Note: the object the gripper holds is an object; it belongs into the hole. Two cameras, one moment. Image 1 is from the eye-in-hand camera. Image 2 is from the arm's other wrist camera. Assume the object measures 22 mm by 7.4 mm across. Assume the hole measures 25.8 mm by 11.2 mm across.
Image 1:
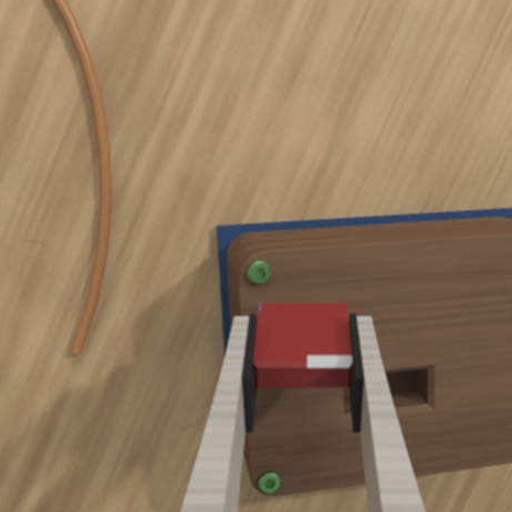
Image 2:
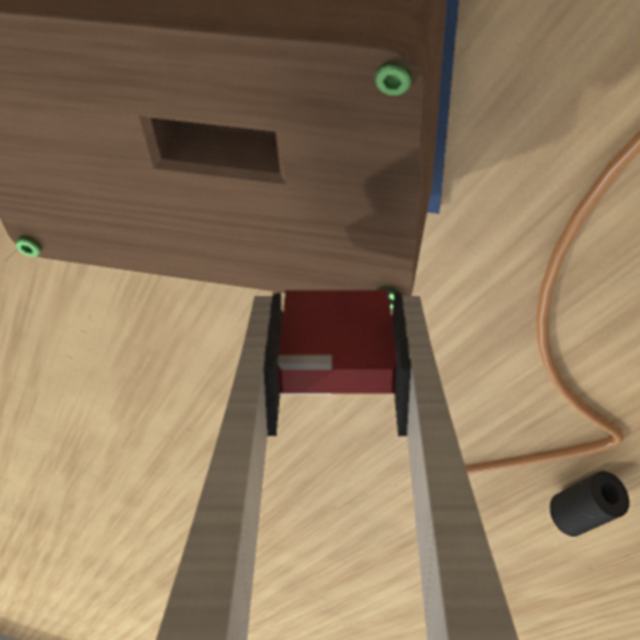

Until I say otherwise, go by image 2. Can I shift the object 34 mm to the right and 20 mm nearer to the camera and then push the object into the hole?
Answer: No. That move goes the wrong way. Tilt the object's tail end 6° to the left and 21° further from the camera, pivoting on its leading end. Shift the object 34 mm to the left and 20 mm nearer to the camera. Then guide it straight in.
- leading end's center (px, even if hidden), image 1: (302, 312)
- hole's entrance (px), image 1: (388, 392)
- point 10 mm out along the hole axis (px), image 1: (399, 406)
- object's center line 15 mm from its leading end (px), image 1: (302, 347)
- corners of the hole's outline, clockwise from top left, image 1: (344, 379), (430, 370), (429, 406), (345, 416)
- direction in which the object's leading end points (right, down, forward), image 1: [0.00, -0.51, 0.86]
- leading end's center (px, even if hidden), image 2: (337, 301)
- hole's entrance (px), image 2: (214, 150)
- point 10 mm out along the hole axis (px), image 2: (198, 185)
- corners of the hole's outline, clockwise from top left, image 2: (147, 122), (273, 136), (278, 178), (158, 164)
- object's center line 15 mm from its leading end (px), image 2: (337, 345)
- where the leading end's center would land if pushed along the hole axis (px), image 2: (347, 263)
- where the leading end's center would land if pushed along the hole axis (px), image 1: (294, 302)

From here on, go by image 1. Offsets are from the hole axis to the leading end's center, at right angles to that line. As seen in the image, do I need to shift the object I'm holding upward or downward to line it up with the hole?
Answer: downward

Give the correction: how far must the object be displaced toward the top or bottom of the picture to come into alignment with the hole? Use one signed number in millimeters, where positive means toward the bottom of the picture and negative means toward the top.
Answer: +29 mm

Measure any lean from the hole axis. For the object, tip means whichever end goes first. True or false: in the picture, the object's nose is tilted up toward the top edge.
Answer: True

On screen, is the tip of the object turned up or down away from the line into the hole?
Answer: up
